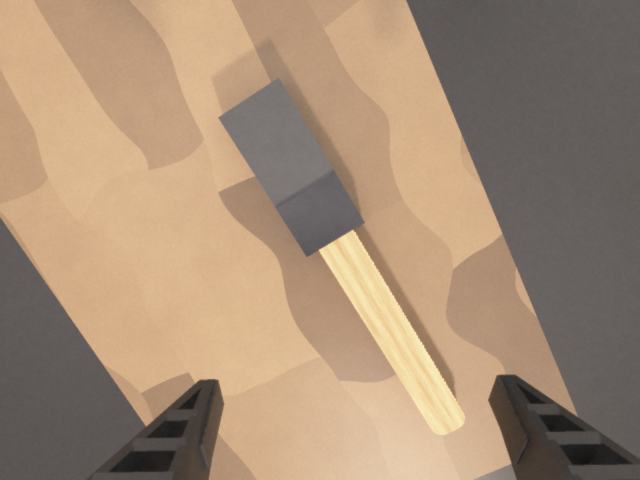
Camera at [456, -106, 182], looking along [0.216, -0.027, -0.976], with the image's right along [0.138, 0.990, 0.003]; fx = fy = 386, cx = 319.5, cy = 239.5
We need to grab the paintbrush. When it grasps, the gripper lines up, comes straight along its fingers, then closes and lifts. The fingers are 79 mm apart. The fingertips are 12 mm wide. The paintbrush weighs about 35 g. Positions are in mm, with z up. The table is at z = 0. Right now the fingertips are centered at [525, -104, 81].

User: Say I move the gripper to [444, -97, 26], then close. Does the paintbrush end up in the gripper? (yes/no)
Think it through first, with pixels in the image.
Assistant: Open fingertips: [234, 119] and [439, 116]
Their height above the table: 26 mm
Way in: clear.
Between the pads: nothing. They close 13 mm short of it.
Answer: no

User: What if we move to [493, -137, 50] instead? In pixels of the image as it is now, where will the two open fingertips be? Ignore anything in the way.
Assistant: [135, 273] and [357, 269]

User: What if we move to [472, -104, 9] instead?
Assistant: [238, 189] and [415, 186]

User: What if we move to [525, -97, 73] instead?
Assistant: [250, 372] and [503, 368]

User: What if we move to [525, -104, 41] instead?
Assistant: [246, 330] and [447, 327]

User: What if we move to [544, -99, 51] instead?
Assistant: [263, 387] and [471, 384]

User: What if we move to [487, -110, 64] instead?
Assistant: [193, 254] and [444, 250]

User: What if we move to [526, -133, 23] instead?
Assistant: [189, 323] and [368, 320]
